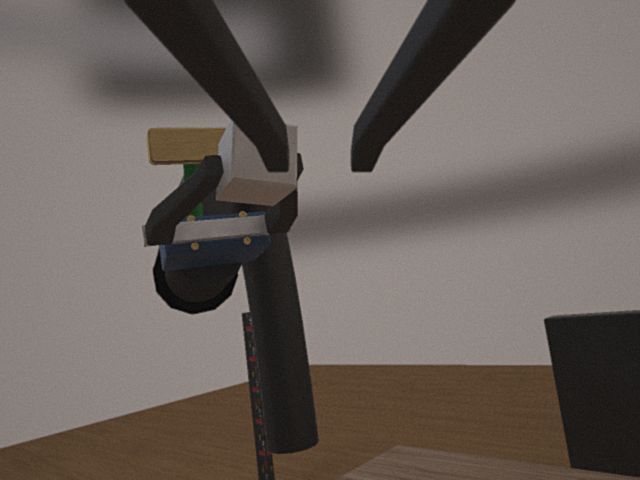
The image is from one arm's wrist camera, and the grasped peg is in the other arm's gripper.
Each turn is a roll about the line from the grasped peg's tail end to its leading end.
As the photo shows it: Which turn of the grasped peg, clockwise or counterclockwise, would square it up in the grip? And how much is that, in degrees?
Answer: Counterclockwise, 10°

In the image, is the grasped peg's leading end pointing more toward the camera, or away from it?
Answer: Toward

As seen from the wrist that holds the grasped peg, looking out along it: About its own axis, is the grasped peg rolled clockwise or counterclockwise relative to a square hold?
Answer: Counterclockwise

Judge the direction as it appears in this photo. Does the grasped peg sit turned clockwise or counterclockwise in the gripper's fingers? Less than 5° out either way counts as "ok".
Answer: Clockwise
